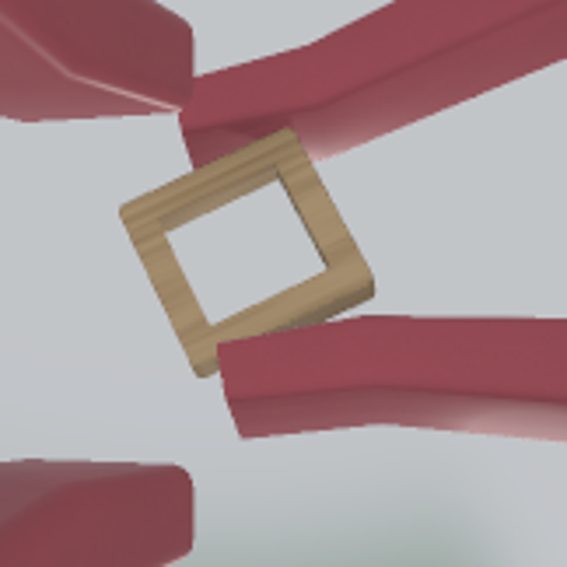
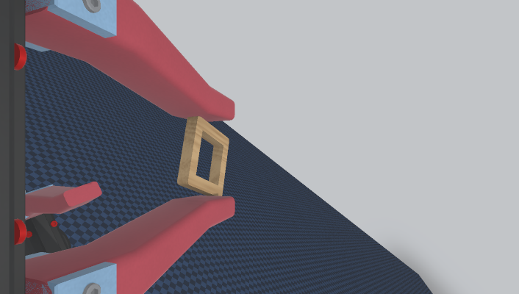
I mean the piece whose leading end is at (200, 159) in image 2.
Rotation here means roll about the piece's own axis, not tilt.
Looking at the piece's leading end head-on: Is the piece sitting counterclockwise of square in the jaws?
Yes
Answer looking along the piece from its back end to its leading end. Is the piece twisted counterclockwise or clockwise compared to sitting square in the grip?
Clockwise
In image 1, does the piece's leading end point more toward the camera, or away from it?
Toward
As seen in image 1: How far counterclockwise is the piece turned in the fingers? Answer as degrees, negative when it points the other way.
+15
